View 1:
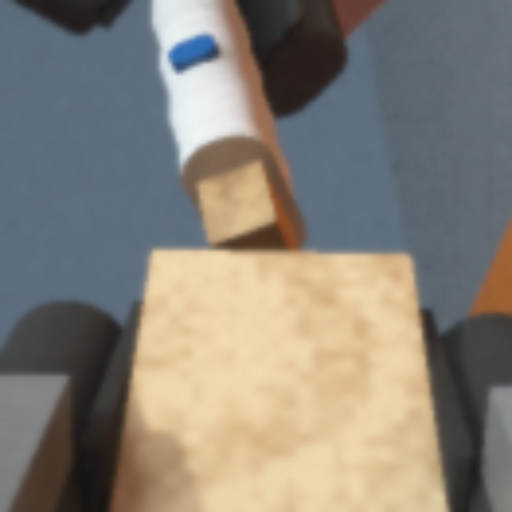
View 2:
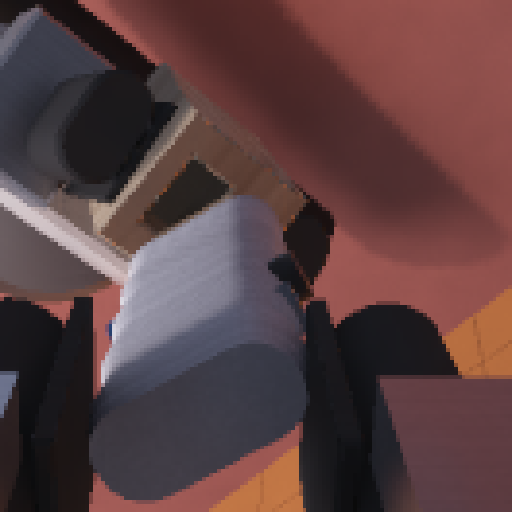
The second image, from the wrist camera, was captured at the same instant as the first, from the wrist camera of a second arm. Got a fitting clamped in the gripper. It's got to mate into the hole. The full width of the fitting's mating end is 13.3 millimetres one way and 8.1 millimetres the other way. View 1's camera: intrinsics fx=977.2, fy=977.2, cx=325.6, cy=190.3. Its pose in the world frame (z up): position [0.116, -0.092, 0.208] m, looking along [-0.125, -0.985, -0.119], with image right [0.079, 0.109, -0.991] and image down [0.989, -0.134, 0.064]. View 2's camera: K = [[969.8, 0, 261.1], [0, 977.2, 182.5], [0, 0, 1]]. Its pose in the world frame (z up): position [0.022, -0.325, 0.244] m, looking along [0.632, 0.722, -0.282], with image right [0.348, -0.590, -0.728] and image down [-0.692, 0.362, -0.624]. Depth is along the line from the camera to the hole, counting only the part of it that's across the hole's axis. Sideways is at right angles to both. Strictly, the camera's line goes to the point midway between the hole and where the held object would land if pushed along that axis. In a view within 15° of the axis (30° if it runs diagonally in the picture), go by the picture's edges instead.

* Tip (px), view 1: (261, 266)
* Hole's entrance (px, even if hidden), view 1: (242, 337)
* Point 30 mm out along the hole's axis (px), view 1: (251, 167)
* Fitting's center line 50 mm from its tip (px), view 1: (204, 32)
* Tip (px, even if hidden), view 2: (206, 234)
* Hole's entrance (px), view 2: (186, 204)
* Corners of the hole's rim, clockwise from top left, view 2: (193, 158), (231, 187), (179, 249), (141, 221)
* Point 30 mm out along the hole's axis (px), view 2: (220, 278)
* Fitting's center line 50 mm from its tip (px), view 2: (200, 371)
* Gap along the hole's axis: 11 mm
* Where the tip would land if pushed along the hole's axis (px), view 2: (195, 209)
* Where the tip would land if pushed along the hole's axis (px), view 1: (259, 338)

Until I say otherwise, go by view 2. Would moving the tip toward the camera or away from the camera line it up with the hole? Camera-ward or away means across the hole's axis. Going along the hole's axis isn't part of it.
Toward

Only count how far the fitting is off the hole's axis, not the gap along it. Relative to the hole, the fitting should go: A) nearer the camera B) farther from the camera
A

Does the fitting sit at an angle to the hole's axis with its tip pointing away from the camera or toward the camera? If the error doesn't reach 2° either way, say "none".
Away

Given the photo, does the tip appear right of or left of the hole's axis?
Right

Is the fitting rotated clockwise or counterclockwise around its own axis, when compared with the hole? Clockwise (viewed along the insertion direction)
Clockwise

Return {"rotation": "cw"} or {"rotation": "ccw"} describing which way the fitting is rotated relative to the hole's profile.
{"rotation": "cw"}

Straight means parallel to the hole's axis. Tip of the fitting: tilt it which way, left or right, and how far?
8.0° to the left

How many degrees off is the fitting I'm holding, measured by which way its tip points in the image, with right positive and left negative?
8.0°

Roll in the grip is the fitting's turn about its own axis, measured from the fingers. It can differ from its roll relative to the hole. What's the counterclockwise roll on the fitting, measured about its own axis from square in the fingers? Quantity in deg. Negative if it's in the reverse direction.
30.8

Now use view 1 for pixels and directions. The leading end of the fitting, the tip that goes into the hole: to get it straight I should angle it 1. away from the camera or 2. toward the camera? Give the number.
2

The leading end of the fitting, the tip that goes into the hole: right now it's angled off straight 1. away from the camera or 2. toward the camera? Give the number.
1
